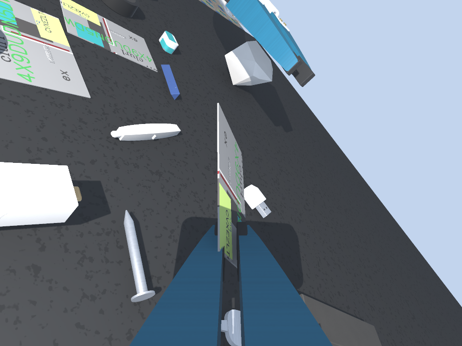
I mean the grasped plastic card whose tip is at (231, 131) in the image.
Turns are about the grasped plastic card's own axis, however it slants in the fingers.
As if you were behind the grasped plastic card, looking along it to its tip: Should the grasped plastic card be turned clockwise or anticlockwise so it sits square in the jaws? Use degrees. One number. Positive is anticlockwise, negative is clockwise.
-16.0
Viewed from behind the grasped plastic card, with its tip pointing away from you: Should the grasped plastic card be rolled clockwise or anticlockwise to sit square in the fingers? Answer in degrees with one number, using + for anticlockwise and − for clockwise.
-16.0
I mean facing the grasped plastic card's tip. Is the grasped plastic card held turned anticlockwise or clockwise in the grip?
clockwise
